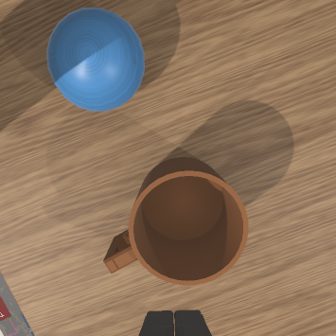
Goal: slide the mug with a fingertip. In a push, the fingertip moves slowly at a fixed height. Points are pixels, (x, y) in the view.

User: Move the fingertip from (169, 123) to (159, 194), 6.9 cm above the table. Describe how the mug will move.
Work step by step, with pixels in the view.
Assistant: In the view, it goes mostly down.
The center of mass is at (178, 214). Projected to the push's height, it's at (179, 225).
The push's line passes left of the center of mass.
Pushing down, left of the center of mass, turns it counterclockwise.
Answer: It slides, and turns counterclockwise by about 5° (seen from above).
